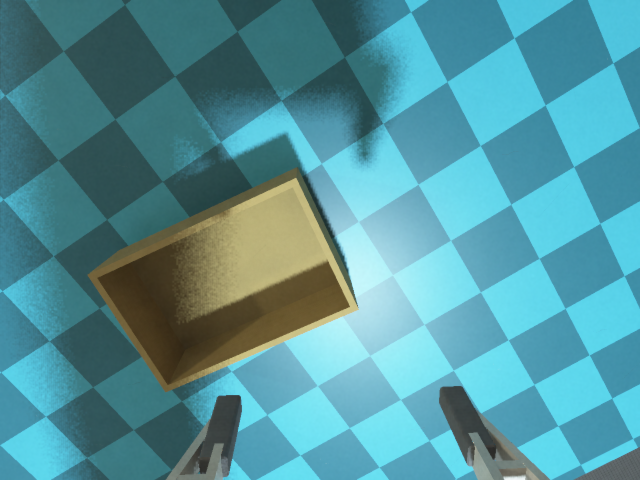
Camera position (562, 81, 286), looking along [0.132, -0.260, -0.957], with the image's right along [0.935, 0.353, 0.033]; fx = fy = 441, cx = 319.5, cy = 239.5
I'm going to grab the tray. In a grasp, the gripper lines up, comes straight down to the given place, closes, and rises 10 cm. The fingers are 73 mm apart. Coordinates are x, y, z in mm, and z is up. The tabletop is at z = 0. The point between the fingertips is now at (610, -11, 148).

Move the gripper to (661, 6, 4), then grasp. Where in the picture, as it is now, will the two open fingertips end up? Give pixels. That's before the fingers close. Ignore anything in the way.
(350, 268) and (456, 265)

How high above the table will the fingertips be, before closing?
4 mm

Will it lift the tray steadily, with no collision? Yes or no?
No

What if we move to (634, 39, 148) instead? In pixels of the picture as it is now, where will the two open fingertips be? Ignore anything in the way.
(354, 304) and (563, 297)

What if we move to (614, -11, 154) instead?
(250, 417) and (454, 409)

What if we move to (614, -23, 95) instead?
(258, 355) and (406, 349)

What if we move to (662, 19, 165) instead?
(415, 406) and (634, 398)

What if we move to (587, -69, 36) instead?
(203, 352) and (318, 348)

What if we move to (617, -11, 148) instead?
(259, 408) and (455, 400)

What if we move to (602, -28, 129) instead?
(217, 400) and (392, 393)
